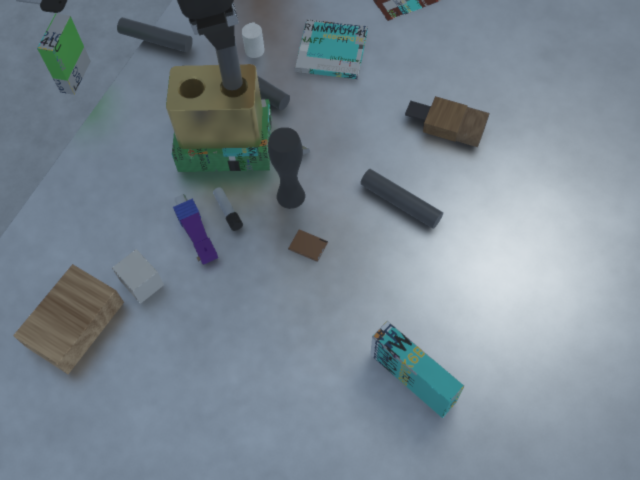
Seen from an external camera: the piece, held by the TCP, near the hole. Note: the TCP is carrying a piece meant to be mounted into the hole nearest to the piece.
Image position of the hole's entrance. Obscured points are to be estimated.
[233, 86]
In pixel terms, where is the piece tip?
[232, 82]
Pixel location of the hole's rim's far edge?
[232, 76]
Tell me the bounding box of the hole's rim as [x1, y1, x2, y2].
[221, 76, 246, 96]
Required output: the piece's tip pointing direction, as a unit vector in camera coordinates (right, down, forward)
[0.03, 0.48, 0.88]
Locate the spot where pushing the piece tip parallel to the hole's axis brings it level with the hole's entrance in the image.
[232, 84]
